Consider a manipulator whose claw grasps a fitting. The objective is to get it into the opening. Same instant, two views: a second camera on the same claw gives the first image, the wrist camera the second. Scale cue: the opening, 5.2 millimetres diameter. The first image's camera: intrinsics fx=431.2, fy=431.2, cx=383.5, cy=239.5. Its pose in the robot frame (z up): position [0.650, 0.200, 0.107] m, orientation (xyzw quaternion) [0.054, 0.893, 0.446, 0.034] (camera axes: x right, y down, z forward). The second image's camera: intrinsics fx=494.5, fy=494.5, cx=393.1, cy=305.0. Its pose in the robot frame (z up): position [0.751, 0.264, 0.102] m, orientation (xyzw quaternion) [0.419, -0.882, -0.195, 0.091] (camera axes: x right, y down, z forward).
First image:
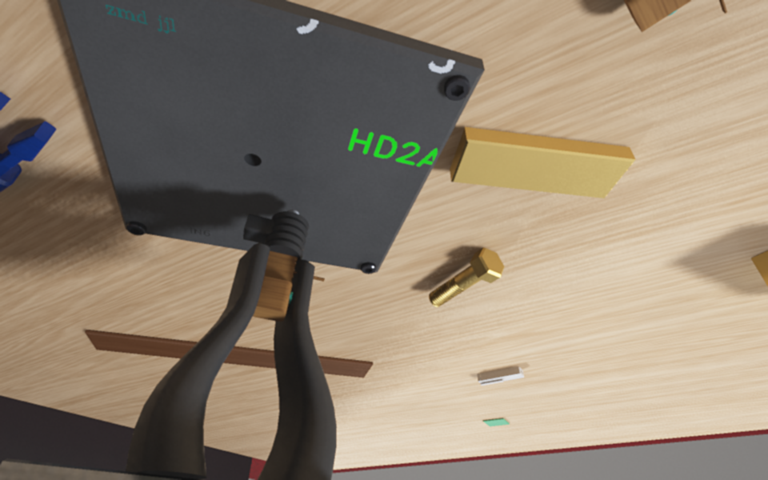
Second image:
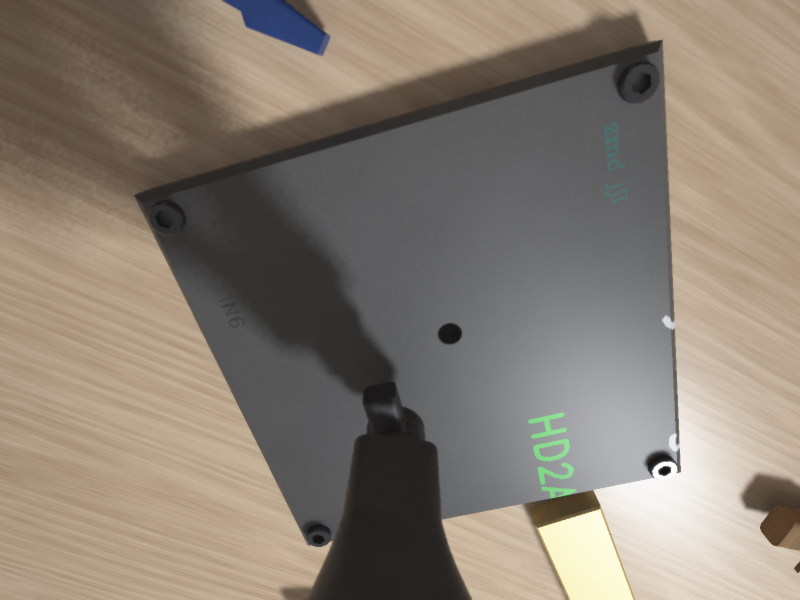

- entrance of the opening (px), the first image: [252, 160]
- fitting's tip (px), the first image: [292, 213]
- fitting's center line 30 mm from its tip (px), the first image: [274, 288]
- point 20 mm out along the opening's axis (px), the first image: [238, 208]
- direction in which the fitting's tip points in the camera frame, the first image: [0.05, -0.78, 0.63]
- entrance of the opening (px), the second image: [449, 333]
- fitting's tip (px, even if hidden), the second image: [395, 418]
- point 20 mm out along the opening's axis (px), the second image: [461, 386]
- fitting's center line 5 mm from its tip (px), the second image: [395, 431]
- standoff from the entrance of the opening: 4.8 mm
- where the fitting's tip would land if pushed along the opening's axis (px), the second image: [395, 405]
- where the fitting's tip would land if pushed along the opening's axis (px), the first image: [294, 203]

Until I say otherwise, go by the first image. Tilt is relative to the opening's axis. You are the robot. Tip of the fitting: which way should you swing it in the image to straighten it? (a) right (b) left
b

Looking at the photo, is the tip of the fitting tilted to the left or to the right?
To the right.

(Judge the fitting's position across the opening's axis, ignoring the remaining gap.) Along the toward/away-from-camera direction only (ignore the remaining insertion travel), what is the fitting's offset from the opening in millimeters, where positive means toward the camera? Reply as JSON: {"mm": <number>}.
{"mm": -15.5}

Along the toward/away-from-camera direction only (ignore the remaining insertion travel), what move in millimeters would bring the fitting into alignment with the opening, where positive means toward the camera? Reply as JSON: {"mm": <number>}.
{"mm": 15.5}

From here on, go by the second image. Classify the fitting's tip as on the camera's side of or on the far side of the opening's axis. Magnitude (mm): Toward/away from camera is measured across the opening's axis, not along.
far side, 17.6 mm

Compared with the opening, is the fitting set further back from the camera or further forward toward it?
Further back
